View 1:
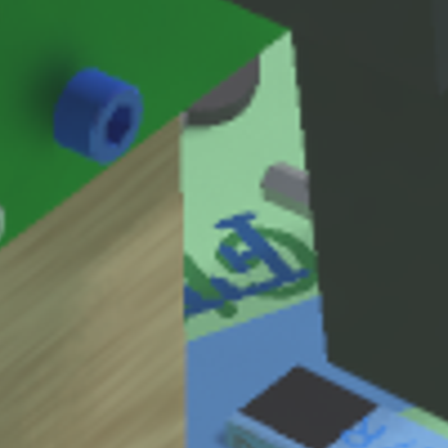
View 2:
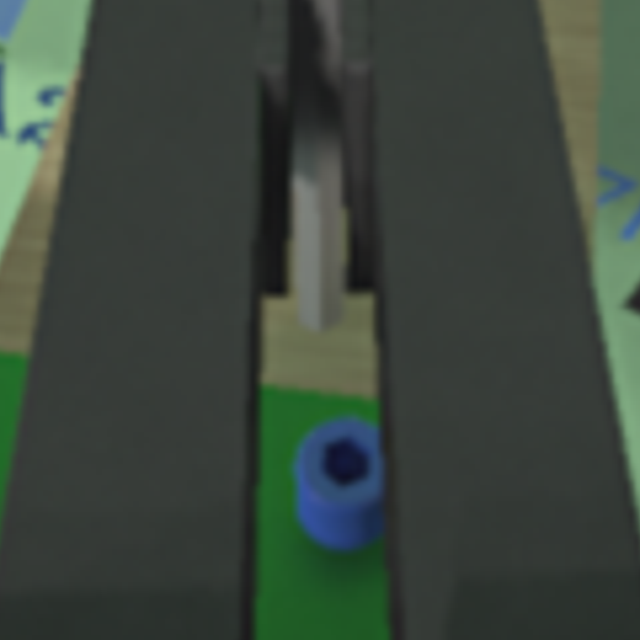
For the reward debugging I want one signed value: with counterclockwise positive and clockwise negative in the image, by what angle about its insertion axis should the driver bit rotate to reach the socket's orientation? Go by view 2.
-10°

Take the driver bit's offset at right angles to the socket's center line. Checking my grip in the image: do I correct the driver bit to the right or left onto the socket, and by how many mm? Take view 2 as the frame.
Right, 2 mm

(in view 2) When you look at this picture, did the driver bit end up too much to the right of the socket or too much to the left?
left

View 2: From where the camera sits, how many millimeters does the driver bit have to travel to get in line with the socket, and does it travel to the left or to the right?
2 mm, to the right
